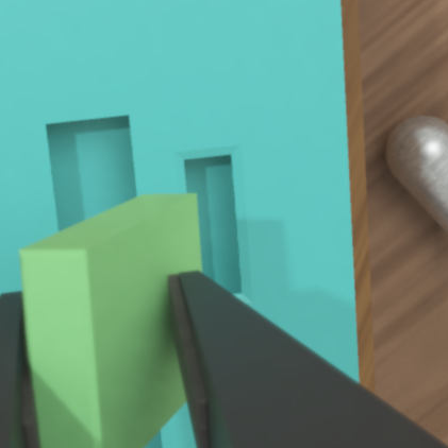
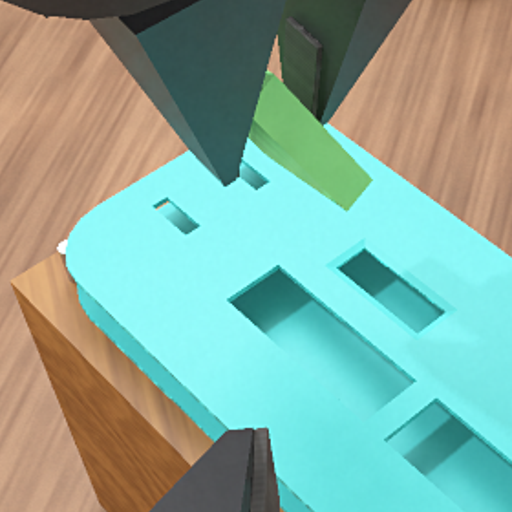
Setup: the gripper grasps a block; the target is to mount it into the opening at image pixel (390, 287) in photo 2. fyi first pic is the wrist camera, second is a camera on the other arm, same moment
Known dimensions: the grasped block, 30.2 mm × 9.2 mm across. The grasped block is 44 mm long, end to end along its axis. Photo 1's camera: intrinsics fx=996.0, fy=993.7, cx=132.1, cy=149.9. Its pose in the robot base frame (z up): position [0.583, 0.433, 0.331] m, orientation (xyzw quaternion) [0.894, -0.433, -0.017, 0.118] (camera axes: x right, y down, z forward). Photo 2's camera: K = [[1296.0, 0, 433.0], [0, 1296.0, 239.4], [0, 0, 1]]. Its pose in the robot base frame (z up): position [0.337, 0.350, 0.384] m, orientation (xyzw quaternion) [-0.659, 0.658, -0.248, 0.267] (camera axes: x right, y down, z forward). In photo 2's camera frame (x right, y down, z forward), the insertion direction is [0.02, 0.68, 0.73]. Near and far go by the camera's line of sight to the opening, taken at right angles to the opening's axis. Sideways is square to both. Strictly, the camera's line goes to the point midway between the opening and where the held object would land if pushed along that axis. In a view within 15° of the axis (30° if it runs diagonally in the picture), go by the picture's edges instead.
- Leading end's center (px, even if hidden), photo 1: (177, 284)
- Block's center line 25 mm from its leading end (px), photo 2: (262, 111)
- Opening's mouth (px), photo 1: (214, 229)
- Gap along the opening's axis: 45.9 mm

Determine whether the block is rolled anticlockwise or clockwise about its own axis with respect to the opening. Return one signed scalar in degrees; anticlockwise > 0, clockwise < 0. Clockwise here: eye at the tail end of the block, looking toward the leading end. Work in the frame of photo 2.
0

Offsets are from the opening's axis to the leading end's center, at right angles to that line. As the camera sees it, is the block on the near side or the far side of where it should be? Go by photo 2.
the near side

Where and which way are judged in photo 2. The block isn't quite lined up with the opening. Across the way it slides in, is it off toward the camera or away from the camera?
toward

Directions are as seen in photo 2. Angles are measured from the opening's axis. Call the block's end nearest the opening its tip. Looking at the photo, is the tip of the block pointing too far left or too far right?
It's pointing too far right.

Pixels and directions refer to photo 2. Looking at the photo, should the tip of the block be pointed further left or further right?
It should be pointed further left.
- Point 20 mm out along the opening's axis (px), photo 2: (386, 233)
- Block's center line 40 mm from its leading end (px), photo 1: (72, 362)

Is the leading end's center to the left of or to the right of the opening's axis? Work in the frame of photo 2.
Left
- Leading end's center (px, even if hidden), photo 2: (320, 169)
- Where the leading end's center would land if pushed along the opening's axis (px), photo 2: (336, 299)
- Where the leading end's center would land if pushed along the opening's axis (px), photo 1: (152, 205)

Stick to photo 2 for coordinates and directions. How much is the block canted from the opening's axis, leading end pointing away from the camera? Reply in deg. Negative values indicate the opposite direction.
10

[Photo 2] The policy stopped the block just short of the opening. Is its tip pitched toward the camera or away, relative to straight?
Its tip is pitched away from the camera.
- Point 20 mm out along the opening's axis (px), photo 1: (229, 260)

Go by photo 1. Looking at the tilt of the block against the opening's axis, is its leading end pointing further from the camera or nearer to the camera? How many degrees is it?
Further, 15 deg

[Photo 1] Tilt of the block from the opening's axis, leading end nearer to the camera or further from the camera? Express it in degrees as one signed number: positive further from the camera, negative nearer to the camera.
15
